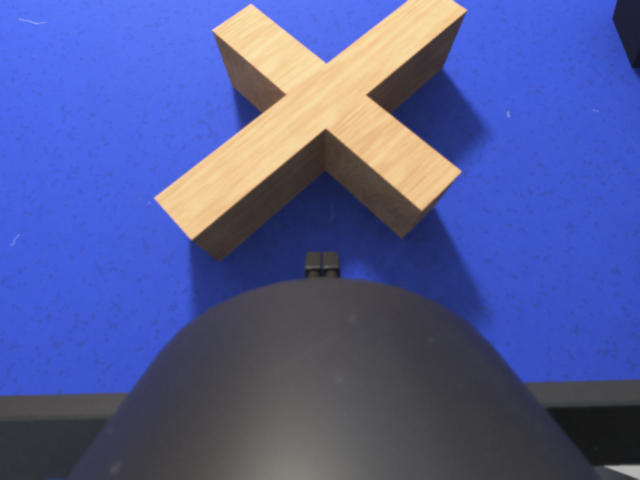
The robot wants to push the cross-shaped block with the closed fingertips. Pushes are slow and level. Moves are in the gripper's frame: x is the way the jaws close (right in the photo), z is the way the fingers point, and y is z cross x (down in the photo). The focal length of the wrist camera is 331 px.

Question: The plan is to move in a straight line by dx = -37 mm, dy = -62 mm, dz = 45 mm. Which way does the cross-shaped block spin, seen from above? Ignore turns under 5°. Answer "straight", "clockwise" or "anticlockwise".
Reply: clockwise

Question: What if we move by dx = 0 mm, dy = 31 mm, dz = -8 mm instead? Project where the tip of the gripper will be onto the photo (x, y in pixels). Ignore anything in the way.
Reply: (324, 347)

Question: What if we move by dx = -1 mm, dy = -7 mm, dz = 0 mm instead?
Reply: (319, 255)
